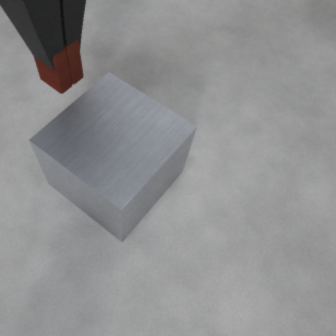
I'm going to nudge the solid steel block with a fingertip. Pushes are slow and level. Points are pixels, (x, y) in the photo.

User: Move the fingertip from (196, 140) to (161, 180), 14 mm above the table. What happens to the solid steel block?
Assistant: It slides, and turns clockwise by about 30° (seen from above).
